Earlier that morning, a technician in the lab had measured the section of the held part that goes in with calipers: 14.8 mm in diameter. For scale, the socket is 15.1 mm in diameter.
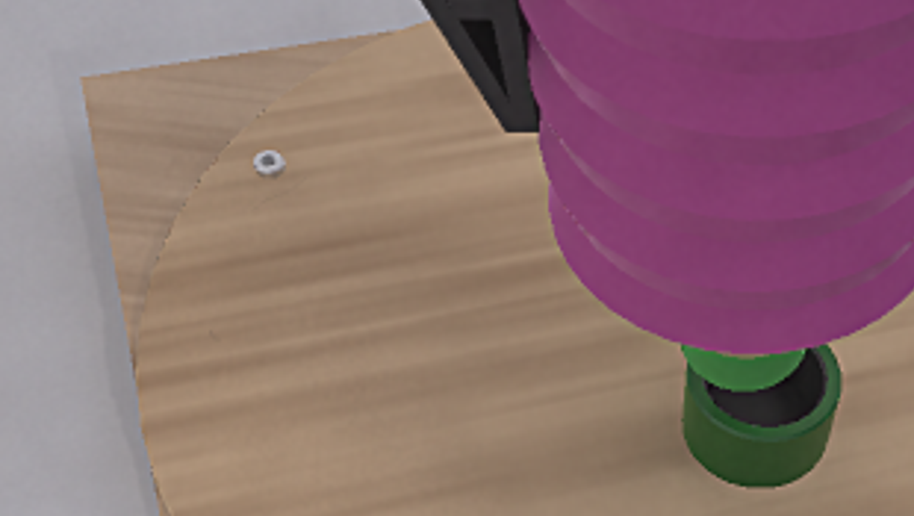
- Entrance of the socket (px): x=764, y=374
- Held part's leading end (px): x=743, y=341
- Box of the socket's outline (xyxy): [705, 326, 824, 423]
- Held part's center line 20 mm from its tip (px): x=747, y=218
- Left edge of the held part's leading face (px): x=683, y=333
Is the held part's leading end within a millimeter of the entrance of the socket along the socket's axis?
No
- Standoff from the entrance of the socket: 11 mm
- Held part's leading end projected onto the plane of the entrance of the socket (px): x=735, y=395
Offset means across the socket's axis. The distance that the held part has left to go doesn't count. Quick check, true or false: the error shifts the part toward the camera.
True
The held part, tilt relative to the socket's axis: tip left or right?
Right
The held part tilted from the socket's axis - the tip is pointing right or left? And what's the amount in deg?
4.0 deg right
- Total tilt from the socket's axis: 4.0 deg
